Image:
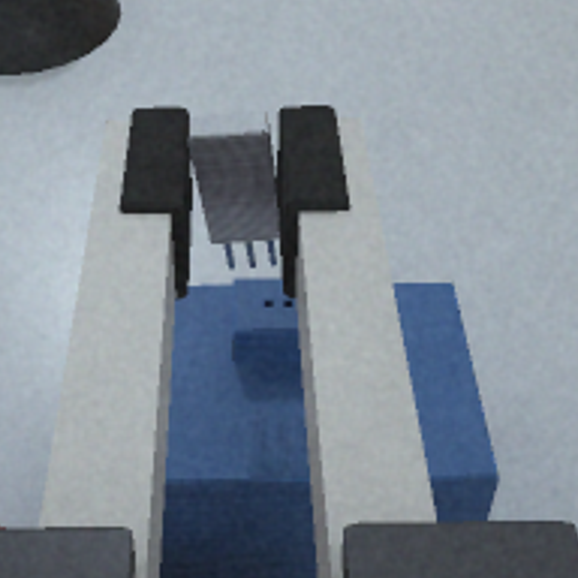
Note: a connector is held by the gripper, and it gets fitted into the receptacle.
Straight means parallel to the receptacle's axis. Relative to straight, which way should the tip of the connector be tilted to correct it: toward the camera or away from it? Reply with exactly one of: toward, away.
toward
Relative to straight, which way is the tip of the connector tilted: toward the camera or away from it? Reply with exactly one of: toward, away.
away
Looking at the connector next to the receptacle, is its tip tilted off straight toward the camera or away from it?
Its tip is tilted off away from the camera.
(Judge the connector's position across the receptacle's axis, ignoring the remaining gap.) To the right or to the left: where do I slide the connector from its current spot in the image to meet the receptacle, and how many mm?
To the right, 6.2 mm
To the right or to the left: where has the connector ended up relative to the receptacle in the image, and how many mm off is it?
To the left, 6.2 mm
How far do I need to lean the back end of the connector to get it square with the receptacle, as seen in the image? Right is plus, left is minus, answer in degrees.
6°
